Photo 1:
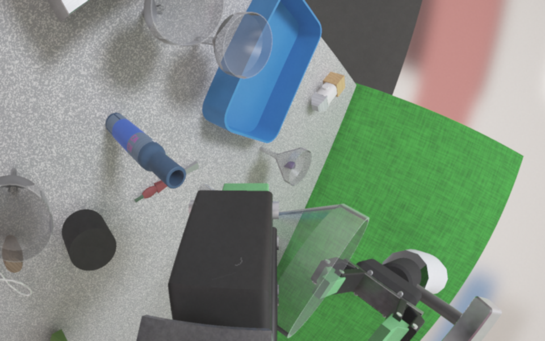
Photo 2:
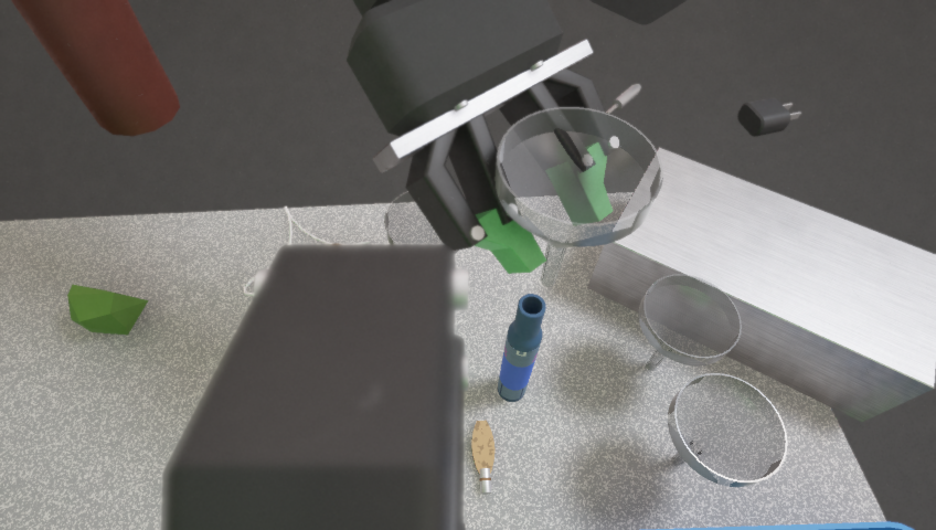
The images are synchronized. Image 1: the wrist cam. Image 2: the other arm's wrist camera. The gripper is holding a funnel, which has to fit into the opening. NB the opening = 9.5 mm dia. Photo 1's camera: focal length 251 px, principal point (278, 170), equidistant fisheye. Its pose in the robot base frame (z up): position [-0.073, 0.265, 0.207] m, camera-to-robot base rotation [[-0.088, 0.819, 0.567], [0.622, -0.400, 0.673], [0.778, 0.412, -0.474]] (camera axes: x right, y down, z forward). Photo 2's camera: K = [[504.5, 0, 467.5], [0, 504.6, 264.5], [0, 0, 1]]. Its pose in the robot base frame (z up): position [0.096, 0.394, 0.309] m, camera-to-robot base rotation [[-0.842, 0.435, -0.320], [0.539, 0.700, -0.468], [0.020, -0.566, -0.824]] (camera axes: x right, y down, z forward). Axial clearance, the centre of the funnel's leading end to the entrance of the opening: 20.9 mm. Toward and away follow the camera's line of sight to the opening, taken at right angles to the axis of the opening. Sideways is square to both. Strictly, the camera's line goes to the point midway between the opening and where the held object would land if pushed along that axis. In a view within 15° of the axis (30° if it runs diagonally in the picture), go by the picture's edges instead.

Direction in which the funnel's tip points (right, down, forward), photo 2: [-0.01, 0.56, 0.83]
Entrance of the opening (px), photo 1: (176, 178)

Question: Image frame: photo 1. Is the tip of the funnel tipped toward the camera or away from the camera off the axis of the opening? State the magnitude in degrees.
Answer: Toward, 1°

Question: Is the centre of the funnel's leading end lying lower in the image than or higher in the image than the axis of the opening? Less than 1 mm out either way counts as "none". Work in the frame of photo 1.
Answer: Higher

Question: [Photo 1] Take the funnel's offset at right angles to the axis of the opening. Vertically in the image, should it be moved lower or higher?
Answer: Lower
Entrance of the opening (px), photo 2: (532, 305)
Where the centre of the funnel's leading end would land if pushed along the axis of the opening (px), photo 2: (540, 305)
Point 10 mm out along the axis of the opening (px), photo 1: (187, 186)
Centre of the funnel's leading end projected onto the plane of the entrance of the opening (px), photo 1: (179, 171)
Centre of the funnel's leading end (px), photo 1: (202, 189)
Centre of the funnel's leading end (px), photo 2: (547, 280)

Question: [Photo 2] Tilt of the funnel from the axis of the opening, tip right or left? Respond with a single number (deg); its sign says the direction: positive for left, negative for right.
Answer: 0

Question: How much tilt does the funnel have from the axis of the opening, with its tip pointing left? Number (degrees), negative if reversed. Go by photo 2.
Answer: 0
